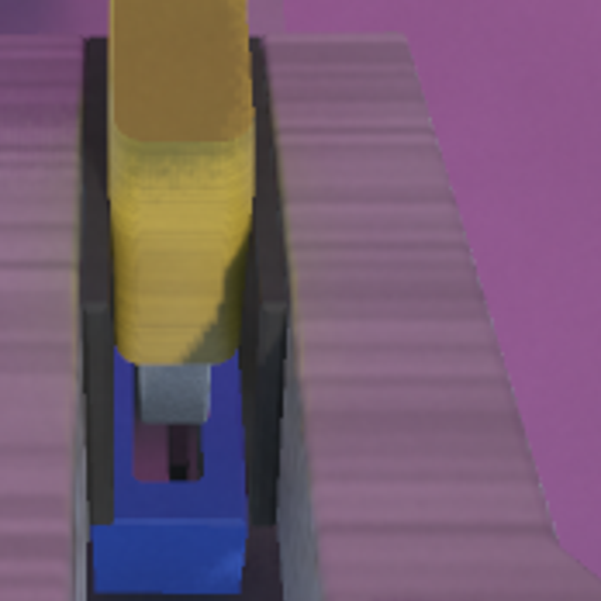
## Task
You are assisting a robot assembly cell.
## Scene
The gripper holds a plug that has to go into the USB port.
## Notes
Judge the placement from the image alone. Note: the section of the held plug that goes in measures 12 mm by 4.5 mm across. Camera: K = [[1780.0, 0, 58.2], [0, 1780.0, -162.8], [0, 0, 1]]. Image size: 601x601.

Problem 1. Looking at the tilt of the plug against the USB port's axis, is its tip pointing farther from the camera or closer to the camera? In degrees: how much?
0.1° closer
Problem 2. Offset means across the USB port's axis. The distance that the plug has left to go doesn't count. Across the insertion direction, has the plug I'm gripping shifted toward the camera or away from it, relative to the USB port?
It has shifted toward the camera.
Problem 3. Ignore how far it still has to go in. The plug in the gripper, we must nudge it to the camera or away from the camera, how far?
Away from the camera, 2.1 mm.
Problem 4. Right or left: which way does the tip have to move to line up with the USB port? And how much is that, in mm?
0.3 mm left
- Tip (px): [172, 339]
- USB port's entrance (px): [166, 398]
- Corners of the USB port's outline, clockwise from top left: [131, 320], [198, 320], [203, 481], [133, 481]
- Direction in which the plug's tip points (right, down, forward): [0.04, 0.66, 0.75]
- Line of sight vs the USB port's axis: 23.4°
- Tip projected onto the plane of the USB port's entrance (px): [169, 425]
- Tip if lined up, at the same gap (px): [168, 310]
